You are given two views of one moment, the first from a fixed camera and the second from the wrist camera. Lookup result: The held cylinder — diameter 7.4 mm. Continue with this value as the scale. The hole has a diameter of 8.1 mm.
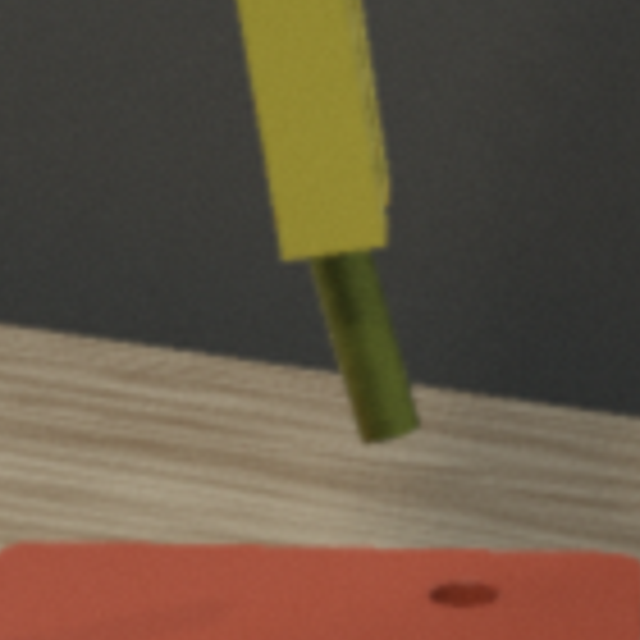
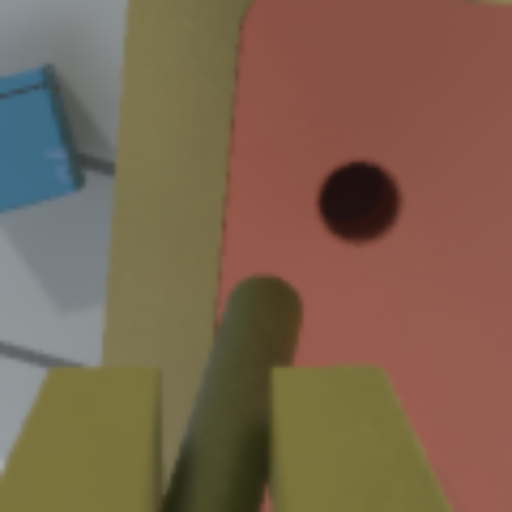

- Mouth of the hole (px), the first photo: [464, 592]
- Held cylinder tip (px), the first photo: [391, 434]
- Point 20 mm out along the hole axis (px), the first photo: [464, 428]
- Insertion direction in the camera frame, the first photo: [-0.02, 0.97, 0.25]
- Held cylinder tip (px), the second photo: [264, 310]
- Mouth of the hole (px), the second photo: [358, 202]
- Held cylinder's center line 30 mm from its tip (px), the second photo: [222, 470]
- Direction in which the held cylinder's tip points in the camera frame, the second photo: [0.14, -0.44, 0.89]
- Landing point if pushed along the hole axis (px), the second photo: [260, 285]
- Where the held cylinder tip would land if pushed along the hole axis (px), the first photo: [391, 560]
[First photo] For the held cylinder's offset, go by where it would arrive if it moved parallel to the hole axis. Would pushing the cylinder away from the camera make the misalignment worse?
Yes
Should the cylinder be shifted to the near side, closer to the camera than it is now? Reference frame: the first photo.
Yes
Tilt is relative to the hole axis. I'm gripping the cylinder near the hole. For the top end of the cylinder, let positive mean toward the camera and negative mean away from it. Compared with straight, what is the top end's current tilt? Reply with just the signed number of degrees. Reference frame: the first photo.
-8
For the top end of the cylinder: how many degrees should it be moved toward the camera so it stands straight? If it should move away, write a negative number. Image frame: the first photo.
+8°
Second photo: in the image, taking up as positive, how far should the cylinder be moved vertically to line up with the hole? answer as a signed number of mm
+9 mm
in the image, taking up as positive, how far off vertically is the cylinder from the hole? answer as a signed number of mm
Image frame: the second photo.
-9 mm
